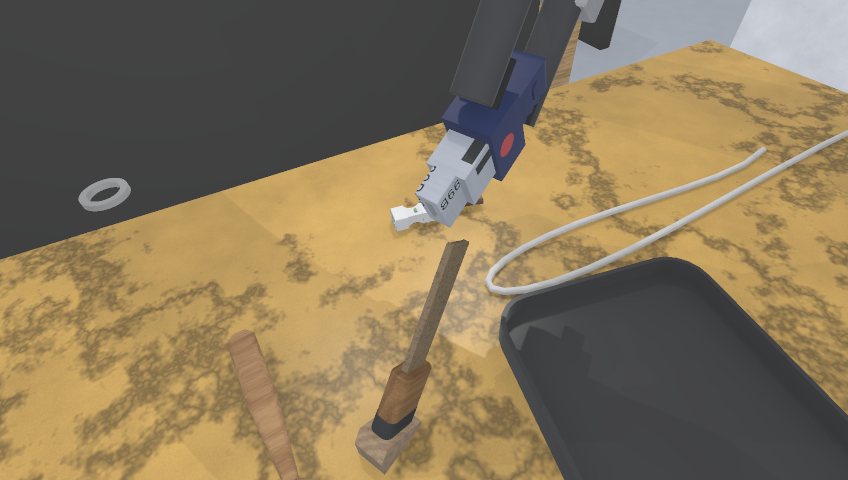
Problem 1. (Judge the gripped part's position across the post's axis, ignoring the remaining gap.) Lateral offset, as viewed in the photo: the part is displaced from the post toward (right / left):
Left
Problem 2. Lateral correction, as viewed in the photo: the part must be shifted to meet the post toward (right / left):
Right
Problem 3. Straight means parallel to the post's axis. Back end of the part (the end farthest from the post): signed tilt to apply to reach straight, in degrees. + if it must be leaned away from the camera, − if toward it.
-27°
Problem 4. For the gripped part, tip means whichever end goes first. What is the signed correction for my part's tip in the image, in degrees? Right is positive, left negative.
13°
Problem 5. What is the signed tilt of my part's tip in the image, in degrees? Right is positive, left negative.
-13°
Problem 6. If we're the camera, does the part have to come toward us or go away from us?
toward us
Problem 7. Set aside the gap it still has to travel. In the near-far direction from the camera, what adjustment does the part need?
Move it nearer the camera.
